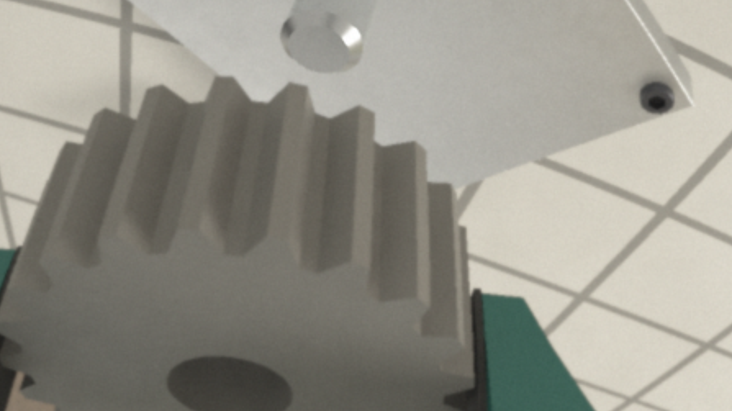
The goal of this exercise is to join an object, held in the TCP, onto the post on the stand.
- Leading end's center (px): (251, 246)
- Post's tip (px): (318, 49)
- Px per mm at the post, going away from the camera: 5.0
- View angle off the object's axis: 50°
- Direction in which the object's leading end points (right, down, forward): [0.10, -0.82, 0.56]
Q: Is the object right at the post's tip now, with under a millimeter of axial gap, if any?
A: No
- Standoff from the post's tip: 35 mm
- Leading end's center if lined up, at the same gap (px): (248, 242)
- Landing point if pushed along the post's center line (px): (321, 53)
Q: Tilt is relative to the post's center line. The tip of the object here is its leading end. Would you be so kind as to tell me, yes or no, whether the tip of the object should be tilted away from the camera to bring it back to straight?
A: No
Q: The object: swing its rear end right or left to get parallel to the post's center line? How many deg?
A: Left, 8°
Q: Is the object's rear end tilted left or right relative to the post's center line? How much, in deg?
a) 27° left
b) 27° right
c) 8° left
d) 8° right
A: d
